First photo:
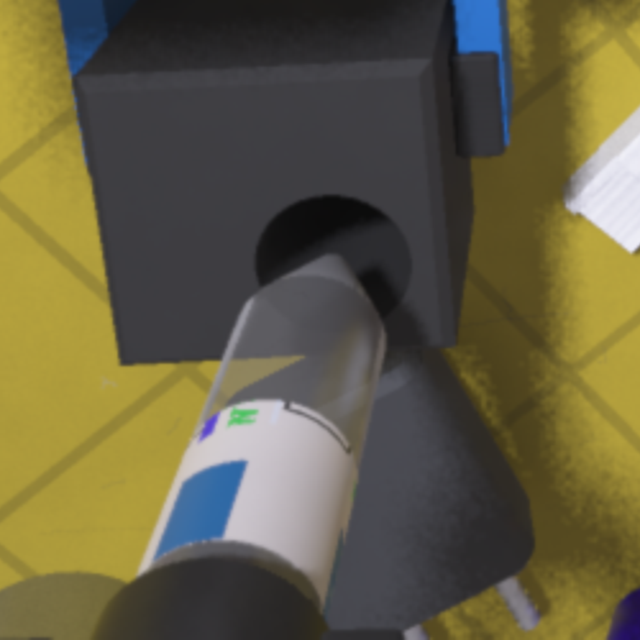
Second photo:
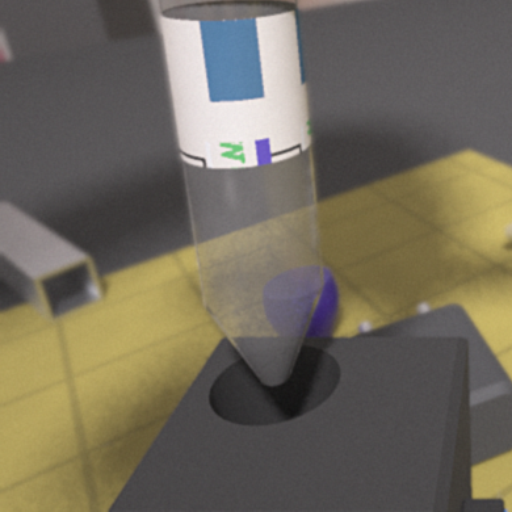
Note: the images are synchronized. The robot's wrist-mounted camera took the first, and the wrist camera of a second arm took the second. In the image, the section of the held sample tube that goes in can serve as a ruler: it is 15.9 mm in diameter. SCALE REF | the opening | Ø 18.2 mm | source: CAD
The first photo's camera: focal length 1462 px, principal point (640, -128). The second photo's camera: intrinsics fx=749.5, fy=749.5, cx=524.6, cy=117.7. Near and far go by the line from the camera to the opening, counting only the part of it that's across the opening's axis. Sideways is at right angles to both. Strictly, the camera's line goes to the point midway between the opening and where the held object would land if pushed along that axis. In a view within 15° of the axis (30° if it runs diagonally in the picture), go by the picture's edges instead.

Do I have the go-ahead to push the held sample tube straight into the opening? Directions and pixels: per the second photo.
Yes. It's lined up and straight, so slide it straight in.
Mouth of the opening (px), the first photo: (333, 265)
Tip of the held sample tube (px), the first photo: (332, 269)
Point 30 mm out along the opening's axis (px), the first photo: (283, 429)
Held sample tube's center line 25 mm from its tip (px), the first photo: (291, 403)
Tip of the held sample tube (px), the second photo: (275, 376)
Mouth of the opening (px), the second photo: (276, 382)
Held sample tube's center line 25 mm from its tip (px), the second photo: (256, 219)
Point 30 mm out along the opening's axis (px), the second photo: (253, 191)
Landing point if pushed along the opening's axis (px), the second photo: (276, 382)
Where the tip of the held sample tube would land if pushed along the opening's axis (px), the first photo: (333, 265)

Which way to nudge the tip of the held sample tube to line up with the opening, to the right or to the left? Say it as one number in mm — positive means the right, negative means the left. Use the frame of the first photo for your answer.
0
